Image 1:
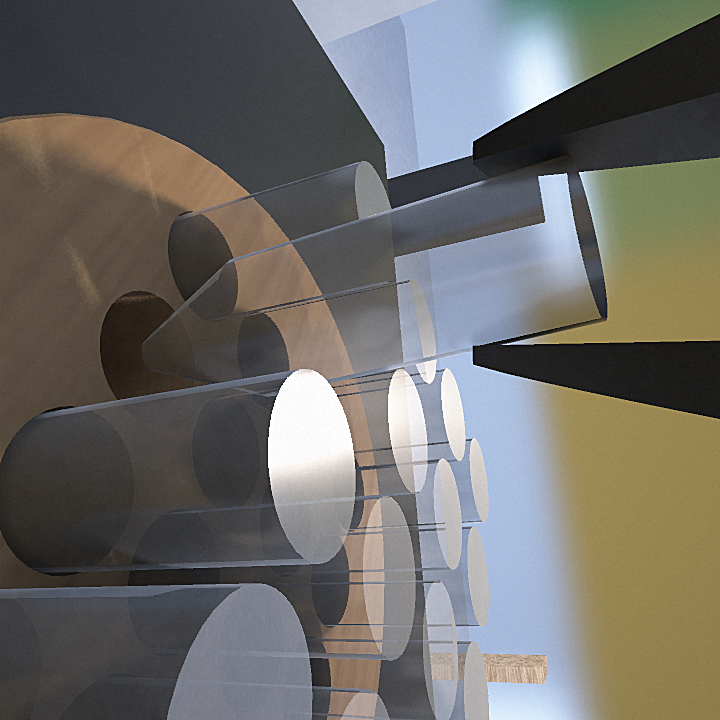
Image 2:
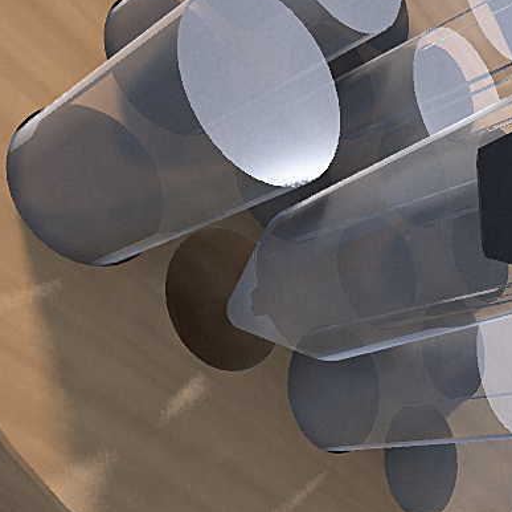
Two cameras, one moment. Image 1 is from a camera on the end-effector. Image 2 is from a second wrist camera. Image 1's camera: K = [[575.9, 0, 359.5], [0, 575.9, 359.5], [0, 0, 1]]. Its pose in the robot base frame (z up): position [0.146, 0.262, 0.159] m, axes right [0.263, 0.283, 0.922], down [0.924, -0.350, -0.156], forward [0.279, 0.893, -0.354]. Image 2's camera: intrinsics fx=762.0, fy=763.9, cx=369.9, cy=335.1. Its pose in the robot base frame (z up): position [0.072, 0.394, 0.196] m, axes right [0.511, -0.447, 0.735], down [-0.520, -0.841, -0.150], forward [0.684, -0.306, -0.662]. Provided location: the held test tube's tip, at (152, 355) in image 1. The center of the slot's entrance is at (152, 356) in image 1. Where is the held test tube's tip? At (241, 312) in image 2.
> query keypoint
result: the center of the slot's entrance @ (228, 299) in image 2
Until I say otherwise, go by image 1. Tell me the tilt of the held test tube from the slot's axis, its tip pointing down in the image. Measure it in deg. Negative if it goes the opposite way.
3
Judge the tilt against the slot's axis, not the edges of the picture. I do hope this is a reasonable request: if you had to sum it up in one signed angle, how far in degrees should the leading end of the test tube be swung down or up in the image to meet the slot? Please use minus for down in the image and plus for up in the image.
+3°
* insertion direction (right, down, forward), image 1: [-0.92, 0.16, 0.35]
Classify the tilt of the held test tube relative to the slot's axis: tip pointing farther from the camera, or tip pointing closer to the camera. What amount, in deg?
closer, 3°
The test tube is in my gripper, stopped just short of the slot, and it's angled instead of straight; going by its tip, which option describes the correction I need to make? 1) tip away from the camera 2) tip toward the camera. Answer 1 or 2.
1
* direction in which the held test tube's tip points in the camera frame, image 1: [-0.93, 0.22, 0.30]
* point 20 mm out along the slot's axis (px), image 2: (292, 280)
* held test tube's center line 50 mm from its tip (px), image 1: (365, 298)
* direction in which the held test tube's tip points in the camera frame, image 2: [-0.68, 0.19, 0.71]
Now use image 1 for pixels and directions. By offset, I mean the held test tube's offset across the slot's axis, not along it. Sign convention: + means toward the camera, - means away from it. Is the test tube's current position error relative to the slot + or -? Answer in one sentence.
The error is +.
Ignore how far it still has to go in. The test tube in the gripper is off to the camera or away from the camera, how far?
To the camera, 3.3 mm.
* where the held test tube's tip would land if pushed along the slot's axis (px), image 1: (142, 357)
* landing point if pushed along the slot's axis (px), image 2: (232, 314)
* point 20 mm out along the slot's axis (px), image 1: (226, 341)
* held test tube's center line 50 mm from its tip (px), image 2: (417, 246)
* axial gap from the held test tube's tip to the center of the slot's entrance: 2.9 mm
